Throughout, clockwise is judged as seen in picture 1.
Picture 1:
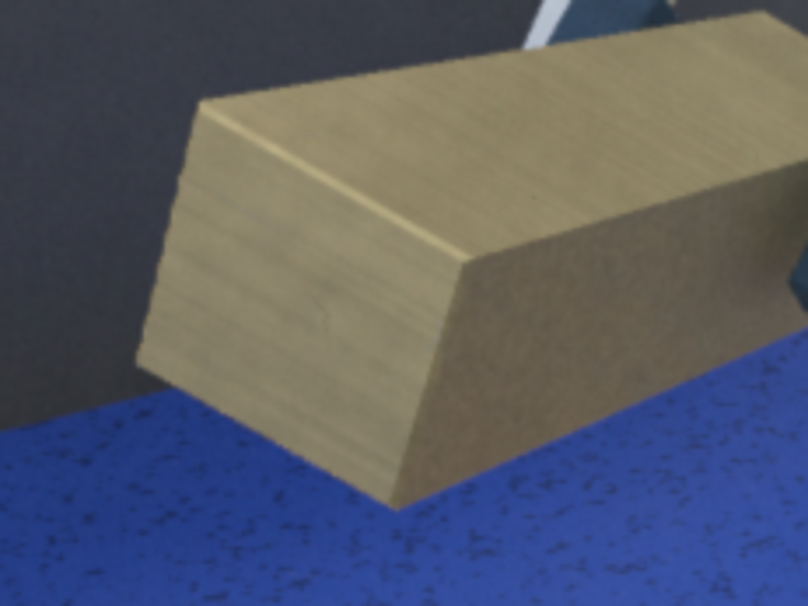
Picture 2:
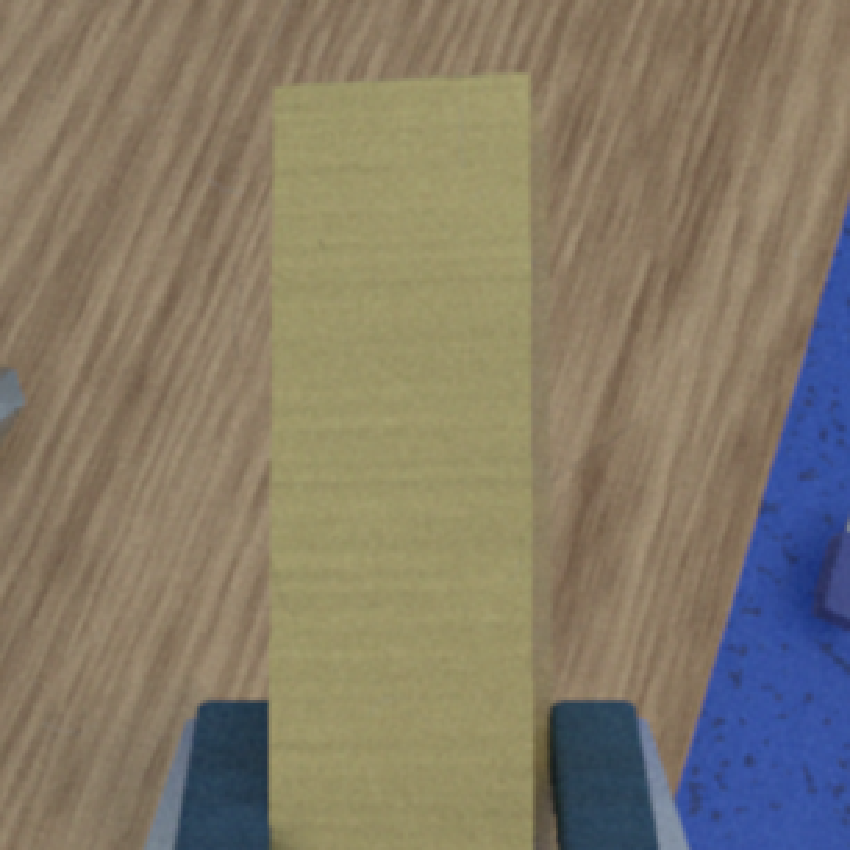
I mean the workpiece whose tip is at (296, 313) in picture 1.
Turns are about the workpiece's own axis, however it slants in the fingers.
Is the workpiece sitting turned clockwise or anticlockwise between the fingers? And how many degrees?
clockwise, 9°
